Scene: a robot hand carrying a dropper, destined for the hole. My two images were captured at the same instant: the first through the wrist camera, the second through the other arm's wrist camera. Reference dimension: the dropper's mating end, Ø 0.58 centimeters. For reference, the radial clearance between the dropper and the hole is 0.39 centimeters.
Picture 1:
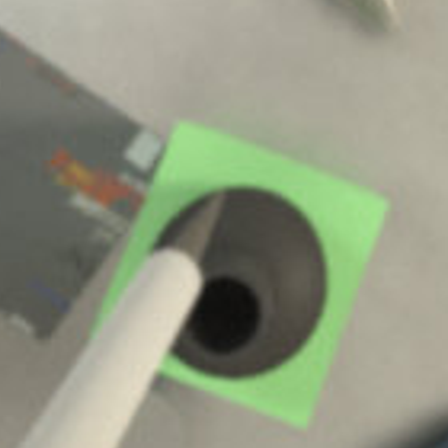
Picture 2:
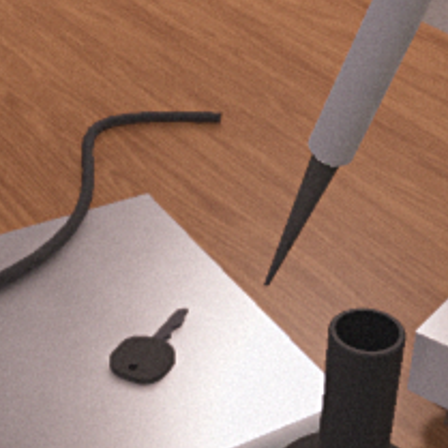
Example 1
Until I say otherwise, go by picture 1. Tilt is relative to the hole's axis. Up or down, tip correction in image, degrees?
Down 16.7°
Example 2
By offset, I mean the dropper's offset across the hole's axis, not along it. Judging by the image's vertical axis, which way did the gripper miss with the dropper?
Up
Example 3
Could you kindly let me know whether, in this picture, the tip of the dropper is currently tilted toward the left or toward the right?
The tip is tilted toward the right.
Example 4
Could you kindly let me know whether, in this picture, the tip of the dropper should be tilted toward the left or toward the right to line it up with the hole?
The tip should be tilted toward the left.
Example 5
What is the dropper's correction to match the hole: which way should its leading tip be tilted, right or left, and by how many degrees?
Left, 7.9 degrees
